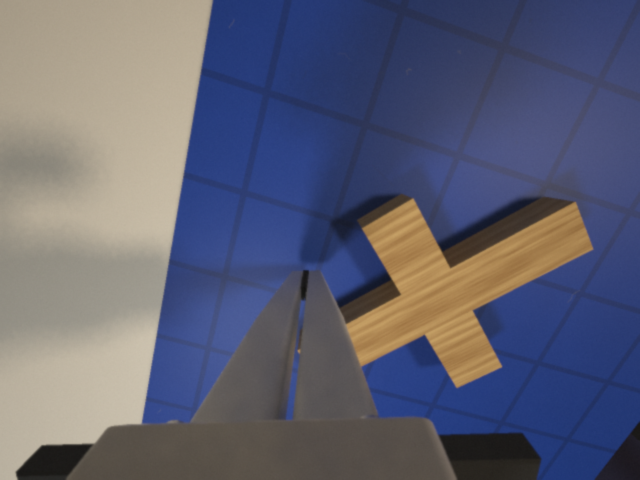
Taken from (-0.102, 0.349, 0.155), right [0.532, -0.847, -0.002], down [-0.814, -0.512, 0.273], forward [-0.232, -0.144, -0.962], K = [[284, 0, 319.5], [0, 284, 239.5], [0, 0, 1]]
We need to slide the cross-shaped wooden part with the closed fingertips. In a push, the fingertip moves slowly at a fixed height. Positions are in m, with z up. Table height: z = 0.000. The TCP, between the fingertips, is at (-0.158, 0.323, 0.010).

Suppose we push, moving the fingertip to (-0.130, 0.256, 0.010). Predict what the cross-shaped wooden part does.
It slides along with almost no turn.

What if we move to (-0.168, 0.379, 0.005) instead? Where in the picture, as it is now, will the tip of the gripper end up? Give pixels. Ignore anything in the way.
(210, 235)

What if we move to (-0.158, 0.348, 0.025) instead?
(261, 262)
